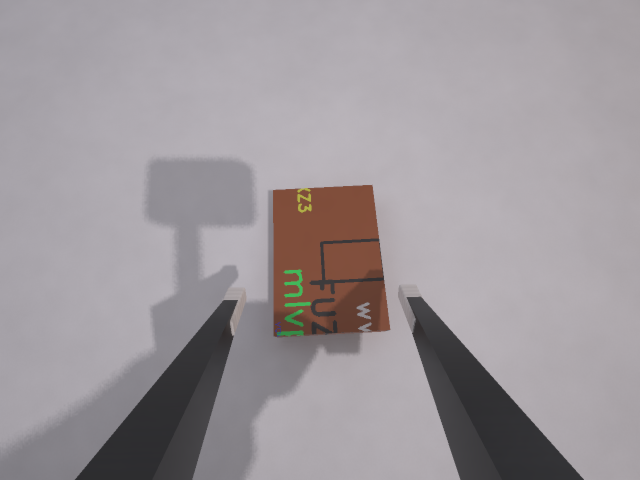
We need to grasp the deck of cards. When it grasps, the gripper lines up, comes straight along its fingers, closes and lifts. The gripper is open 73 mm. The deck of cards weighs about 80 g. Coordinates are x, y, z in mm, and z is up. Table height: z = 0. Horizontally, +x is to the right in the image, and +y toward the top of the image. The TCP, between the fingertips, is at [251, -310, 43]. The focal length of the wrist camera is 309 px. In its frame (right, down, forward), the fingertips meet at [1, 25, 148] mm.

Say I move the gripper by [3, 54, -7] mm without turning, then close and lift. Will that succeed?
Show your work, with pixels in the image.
Open fingertips: [261, 198] and [392, 196]
Their height above the table: 37 mm
Way in: clear.
Between the pads: nothing. They close 24 mm short of it.
Answer: No

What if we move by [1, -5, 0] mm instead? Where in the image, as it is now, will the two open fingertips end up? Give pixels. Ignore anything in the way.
[248, 303] and [401, 300]

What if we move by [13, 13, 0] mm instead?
[275, 267] and [423, 264]

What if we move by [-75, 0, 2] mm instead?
[88, 292] and [241, 289]

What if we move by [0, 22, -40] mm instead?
[263, 269] and [380, 267]

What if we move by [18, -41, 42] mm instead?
[260, 405] and [499, 401]

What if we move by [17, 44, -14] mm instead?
[287, 220] and [416, 218]
